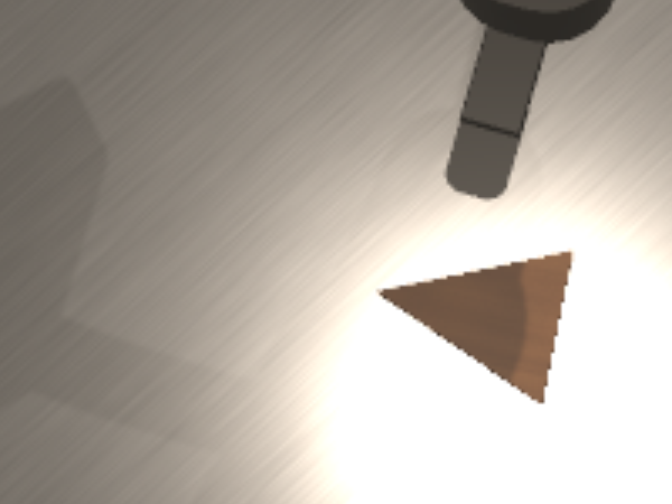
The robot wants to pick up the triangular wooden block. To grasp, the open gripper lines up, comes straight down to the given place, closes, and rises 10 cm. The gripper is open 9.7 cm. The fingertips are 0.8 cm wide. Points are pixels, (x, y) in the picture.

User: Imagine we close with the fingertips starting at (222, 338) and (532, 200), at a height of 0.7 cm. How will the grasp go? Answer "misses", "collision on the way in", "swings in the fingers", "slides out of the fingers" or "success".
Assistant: misses
